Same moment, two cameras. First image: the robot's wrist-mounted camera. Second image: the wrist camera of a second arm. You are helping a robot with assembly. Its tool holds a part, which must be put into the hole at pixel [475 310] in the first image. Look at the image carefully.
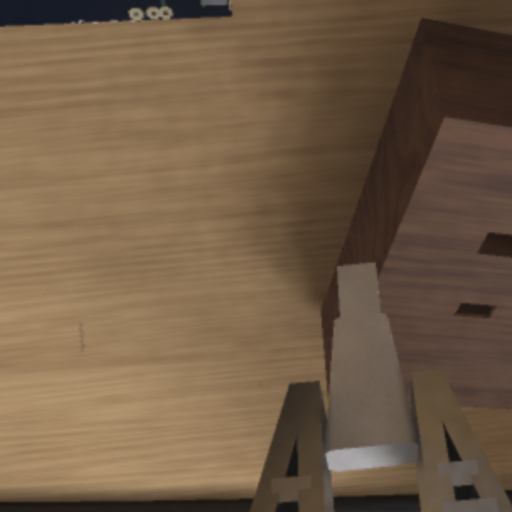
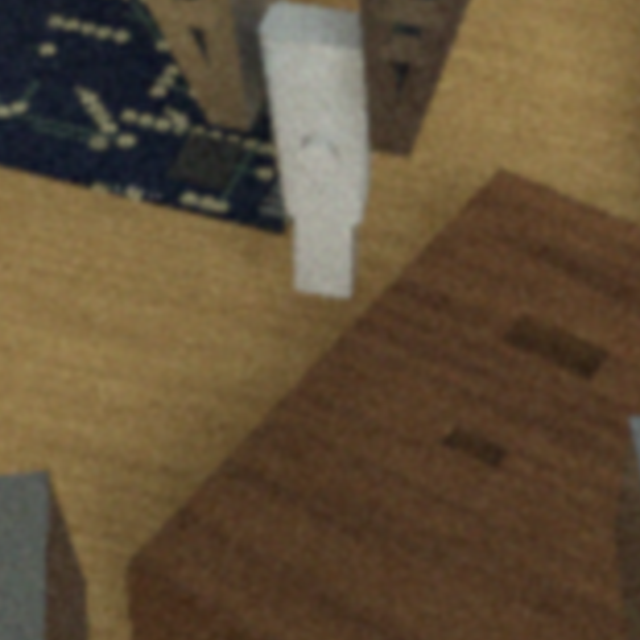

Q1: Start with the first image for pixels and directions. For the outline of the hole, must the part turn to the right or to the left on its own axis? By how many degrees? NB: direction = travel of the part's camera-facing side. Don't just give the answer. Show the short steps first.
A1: Across its leading end, its midline runs from (338, 271) to (376, 267)
Matched to the hole, that would run from (338, 267) to (375, 272)
So it's rolled about 20° to the left
Answer: Right, 20°

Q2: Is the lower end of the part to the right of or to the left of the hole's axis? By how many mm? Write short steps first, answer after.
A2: Leading end at (357, 269), hole at (475, 310)
Gap along the axis ≈ 1.6 mm
Pushed straight in, it lands at (356, 262)
Its miss has a component of 108.5 px to the left
Scale that way ≈ 5.9 px/mm
Offset = 108.5 / 5.9 = 18.4 mm
Answer: Left, 18.4 mm

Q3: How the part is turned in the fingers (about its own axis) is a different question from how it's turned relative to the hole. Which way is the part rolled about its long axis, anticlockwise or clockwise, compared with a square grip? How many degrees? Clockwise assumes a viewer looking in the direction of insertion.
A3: Anticlockwise, 3°

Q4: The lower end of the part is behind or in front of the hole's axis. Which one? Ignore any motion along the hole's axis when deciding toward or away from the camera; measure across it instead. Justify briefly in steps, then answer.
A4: The first image: leading end at (357, 269), hole at (475, 310)
The second image: leading end at (325, 286), hole at (475, 444)
Let g be the gap along the axis, d the offset away from the first image's camera, and s the offset to the right in the first image
s ≈ -18.4 mm
In the first image it looks -10.5 mm out along the axis: 0.81 g + 0.59 d + 0.05 s = -10.5
In the second image it looks 15.2 mm out along the axis: 0.68 g - 0.73 d - 0.02 s = 15.2
Solving: g = 1.8 mm, d = -18.7 mm
Answer: In front

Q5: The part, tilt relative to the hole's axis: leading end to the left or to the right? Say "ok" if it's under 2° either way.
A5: ok
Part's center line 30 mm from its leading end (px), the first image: (370, 433)
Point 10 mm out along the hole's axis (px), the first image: (485, 356)
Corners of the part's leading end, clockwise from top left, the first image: (336, 266), (375, 261), (376, 273), (339, 277)
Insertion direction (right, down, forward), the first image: [-0.10, -0.81, 0.57]
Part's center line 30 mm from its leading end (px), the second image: (325, 57)
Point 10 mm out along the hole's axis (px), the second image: (482, 374)
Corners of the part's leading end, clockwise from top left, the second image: (301, 274), (356, 282), (350, 299), (295, 290)
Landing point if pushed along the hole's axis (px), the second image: (325, 297)
